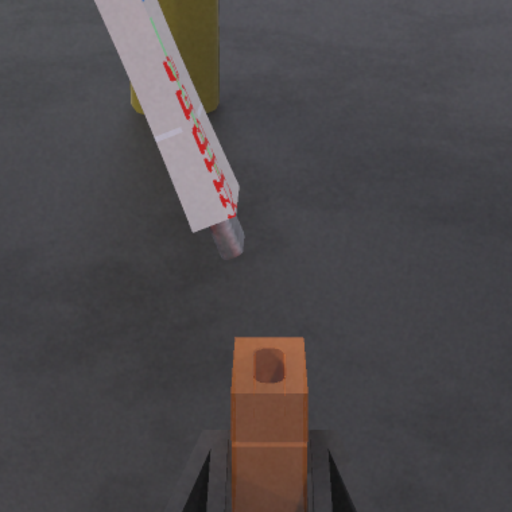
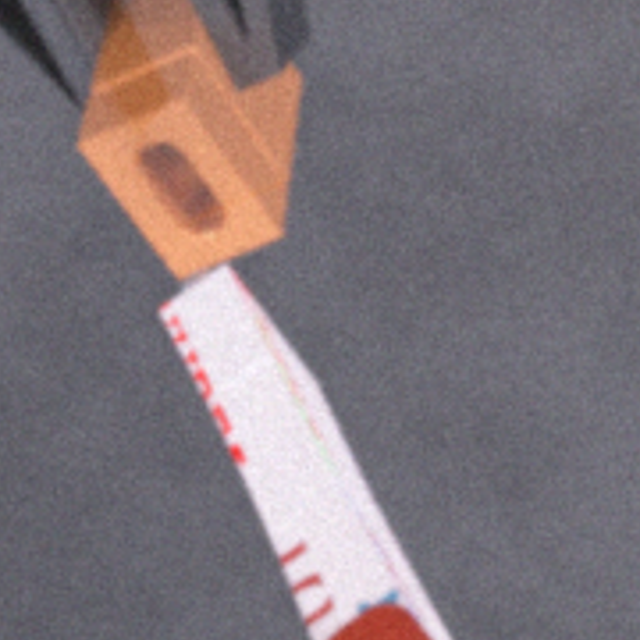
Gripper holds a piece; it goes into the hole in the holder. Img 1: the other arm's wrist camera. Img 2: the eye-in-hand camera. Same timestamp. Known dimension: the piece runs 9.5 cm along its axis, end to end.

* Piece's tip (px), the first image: (233, 247)
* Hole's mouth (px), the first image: (269, 363)
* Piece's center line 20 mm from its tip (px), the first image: (175, 111)
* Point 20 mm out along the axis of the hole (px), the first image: (269, 225)
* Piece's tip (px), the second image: (220, 310)
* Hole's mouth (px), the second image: (180, 190)
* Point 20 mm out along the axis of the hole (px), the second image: (151, 350)
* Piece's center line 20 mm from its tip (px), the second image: (289, 446)
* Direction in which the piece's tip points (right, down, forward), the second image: [-0.38, -0.37, 0.85]
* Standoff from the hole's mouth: 16.4 mm
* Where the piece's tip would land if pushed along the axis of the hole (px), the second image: (240, 181)
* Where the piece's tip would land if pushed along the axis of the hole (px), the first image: (234, 358)
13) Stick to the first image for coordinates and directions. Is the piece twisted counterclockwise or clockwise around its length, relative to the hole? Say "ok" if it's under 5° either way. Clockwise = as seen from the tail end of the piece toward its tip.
ok
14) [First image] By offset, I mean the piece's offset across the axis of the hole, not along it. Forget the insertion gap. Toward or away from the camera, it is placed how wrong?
Too far away from the camera
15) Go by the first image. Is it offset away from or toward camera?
Away
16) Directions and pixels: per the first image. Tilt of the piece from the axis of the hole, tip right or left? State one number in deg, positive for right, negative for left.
22
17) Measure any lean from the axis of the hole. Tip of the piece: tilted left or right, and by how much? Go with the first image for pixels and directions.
Right by 22°
